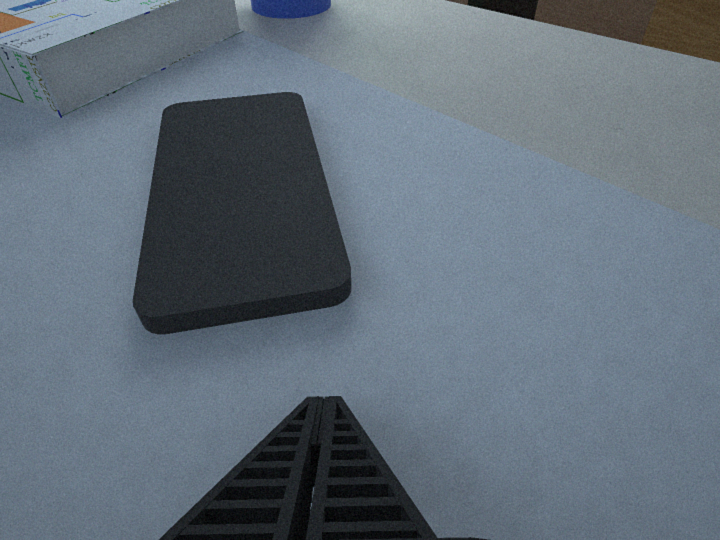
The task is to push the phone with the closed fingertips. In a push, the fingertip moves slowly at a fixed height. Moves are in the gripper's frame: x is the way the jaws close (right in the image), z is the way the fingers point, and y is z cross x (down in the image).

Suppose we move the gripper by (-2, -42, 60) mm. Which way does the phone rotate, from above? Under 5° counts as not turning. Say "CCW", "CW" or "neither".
CCW

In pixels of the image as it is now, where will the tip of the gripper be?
(325, 241)
